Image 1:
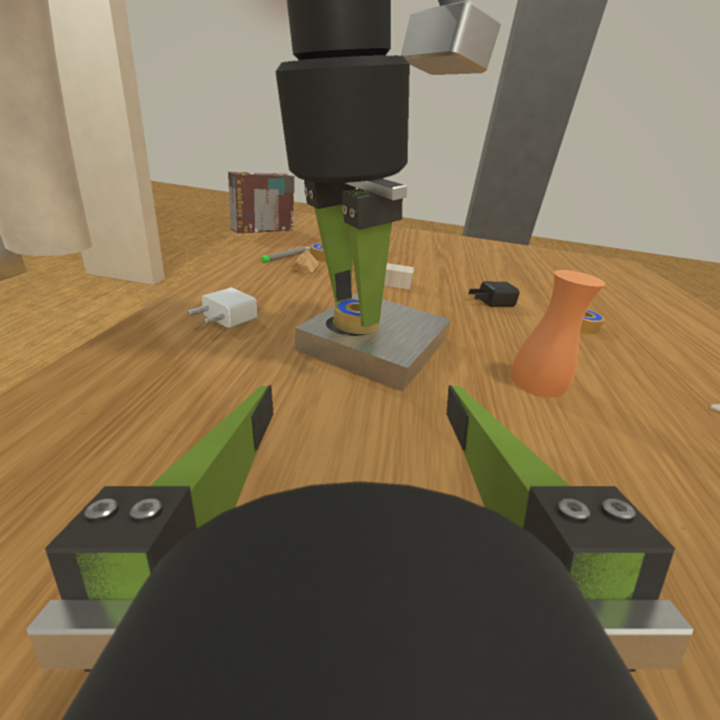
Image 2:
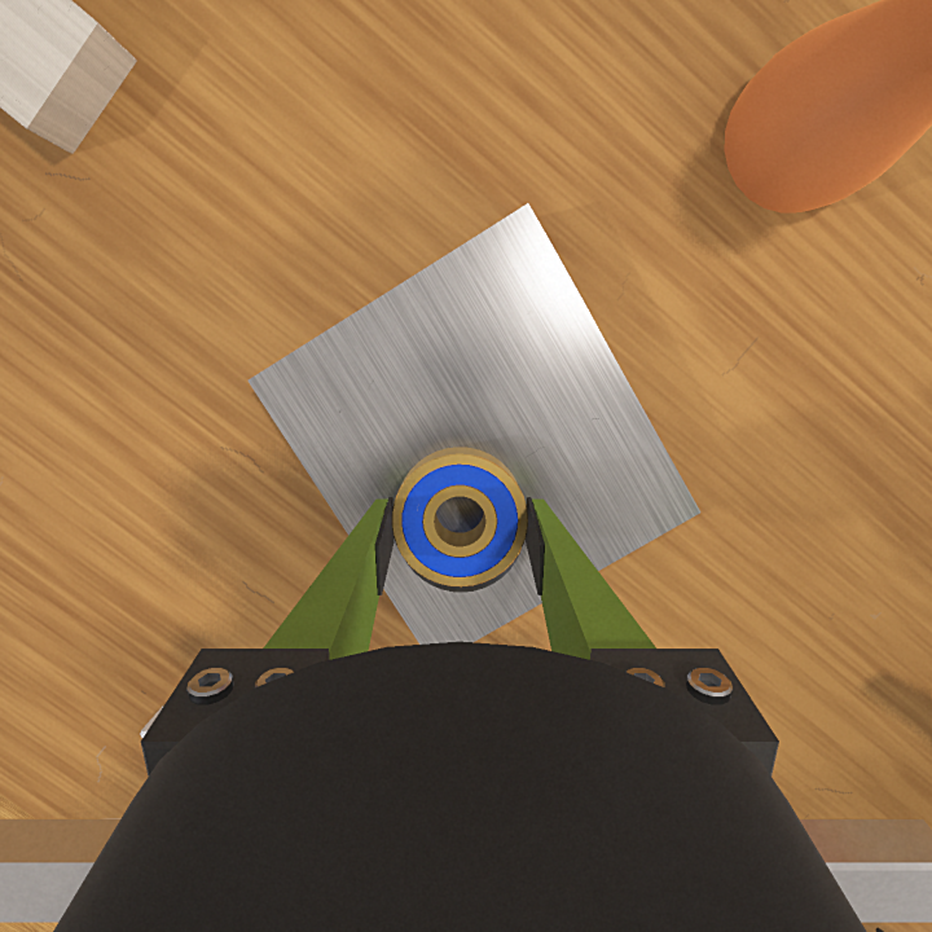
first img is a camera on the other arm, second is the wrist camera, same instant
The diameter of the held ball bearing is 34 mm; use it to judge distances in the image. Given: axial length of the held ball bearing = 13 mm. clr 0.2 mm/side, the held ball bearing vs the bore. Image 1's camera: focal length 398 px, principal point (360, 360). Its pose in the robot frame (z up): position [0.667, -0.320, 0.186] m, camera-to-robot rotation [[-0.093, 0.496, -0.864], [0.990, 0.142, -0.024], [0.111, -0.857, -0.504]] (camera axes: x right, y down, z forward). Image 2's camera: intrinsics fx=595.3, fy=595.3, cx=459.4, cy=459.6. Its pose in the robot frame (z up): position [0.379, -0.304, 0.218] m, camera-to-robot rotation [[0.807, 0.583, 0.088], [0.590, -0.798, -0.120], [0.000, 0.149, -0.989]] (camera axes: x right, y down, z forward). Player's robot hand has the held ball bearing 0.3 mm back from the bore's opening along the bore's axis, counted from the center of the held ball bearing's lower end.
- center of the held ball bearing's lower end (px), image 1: (356, 323)
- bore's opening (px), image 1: (349, 324)
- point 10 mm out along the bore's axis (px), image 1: (350, 312)
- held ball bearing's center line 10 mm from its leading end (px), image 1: (357, 310)
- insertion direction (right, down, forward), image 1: [-0.11, 0.86, 0.50]
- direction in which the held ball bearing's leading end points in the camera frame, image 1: [-0.10, 0.86, 0.51]
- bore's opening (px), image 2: (460, 531)
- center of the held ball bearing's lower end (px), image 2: (459, 509)
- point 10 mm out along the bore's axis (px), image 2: (461, 542)
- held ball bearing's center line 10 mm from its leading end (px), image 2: (459, 519)
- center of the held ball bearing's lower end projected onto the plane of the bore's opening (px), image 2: (459, 509)
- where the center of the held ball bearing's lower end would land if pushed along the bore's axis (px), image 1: (356, 323)

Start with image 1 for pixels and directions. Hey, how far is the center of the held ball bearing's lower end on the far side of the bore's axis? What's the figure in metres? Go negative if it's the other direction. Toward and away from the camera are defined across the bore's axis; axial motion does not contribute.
+0.0036

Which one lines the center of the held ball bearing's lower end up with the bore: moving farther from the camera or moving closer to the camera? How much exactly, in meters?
0.0036 m closer

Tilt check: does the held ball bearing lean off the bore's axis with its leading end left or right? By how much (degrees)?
0°

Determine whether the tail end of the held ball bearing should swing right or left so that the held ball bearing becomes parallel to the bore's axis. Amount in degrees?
0°
